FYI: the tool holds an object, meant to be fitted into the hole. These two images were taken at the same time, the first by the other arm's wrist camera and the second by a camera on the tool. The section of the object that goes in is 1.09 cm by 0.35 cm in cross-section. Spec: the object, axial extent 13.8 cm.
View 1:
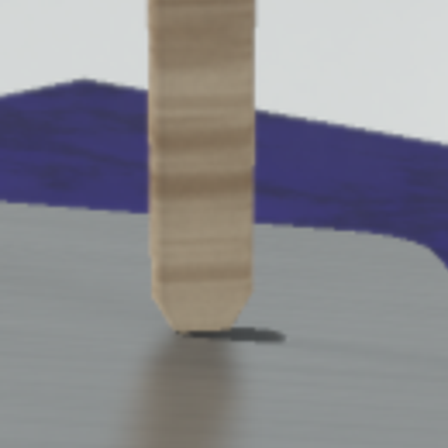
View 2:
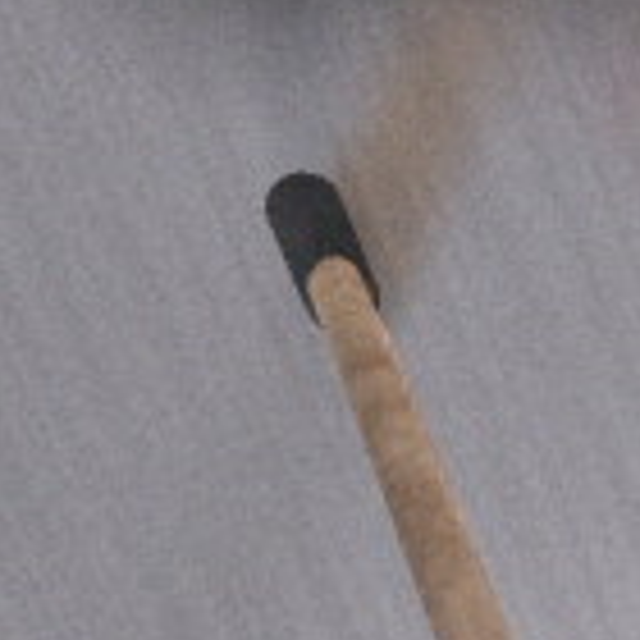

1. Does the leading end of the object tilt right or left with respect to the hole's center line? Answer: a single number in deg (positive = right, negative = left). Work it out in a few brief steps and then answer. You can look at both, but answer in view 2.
Leading end at [343, 295]
30 mm back along its center line: [438, 544]
If it were straight, that would be at [344, 524]
The difference has a component of 94.9 px right
At about 17.09 px/mm, that's 94.9 / 17.09 = 5.6 mm
Its rear end leans asin(5.6 / 30) = 11° that way, so its leading end points left
=> -11
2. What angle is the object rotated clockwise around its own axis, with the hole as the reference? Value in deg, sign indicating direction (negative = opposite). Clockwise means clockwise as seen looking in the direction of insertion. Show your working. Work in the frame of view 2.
Across its leading end, its midline runs from [329, 301] to [356, 289]
Matched to the hole, that would run from [329, 301] to [357, 289]
So it's rolled about 2° counterclockwise
=> -2
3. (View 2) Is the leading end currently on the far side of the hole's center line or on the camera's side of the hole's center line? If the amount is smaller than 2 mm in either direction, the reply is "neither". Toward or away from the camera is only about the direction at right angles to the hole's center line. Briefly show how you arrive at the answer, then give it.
View 2: leading end at [343, 295], hole at [322, 253]
View 1: leading end at [202, 326], hole at [230, 333]
Let g be the gap along the axis, d the offset away from view 2's camera, and s the offset to the right in view 2
s ≈ 1.4 mm
In view 2 it looks 2.9 mm out along the axis: 0.43 g + 0.9 d - 0.01 s = 2.9
In view 1 it looks 0.4 mm out along the axis: 0.96 g + 0.06 d - 0.27 s = 0.4
Solving: g = 0.6 mm, d = 2.9 mm
=> Far side
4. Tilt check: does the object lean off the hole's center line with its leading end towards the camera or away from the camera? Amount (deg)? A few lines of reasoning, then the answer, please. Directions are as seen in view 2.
Leading end at [343, 295]
30 mm back along its center line: [438, 544]
If it were straight, that would be at [344, 524]
The difference has a component of 25.0 px away from the camera
At about 14.82 px/mm, that's 25.0 / 14.82 = 1.7 mm
Its rear end leans asin(1.7 / 30) = 3° that way, so its leading end points towards the camera
=> Towards, 3 degrees
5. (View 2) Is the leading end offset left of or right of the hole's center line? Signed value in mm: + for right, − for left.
+1.4
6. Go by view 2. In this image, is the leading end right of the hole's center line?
Yes
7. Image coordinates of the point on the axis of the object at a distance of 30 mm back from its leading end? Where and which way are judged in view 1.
[201, 57]
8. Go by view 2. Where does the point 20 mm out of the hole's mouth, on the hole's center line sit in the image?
[321, 392]
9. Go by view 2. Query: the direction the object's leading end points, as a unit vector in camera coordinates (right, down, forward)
[-0.18, -0.40, 0.90]
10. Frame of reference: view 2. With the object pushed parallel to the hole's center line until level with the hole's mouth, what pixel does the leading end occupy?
[343, 291]
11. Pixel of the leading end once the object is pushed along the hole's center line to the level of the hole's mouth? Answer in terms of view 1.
[201, 331]
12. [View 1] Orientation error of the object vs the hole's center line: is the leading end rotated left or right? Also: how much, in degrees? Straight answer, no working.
Right, 6 degrees
